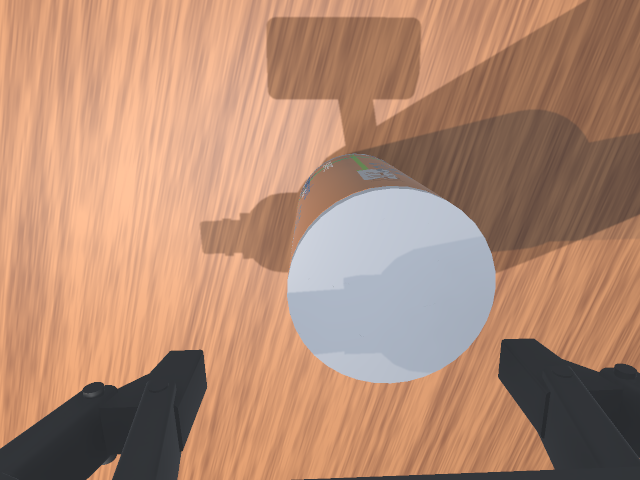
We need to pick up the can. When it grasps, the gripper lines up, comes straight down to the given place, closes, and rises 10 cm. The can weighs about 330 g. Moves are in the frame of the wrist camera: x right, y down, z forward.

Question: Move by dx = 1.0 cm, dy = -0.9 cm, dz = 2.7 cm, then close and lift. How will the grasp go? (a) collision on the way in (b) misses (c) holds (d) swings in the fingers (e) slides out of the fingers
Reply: c

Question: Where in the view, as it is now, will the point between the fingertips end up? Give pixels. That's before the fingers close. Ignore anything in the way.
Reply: (376, 316)

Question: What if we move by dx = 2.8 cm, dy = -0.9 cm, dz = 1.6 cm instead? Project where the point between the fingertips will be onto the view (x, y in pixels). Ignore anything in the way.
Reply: (435, 322)

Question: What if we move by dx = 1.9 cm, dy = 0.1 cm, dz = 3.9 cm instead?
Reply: (395, 338)

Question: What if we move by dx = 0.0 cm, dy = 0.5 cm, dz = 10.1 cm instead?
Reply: (338, 318)

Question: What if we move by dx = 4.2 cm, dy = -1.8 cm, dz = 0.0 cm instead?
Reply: (497, 303)

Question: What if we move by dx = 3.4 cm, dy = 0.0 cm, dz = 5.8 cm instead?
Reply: (424, 325)

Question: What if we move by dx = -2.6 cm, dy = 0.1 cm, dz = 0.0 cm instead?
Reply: (262, 368)

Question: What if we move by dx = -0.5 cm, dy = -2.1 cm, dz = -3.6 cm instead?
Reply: (342, 313)
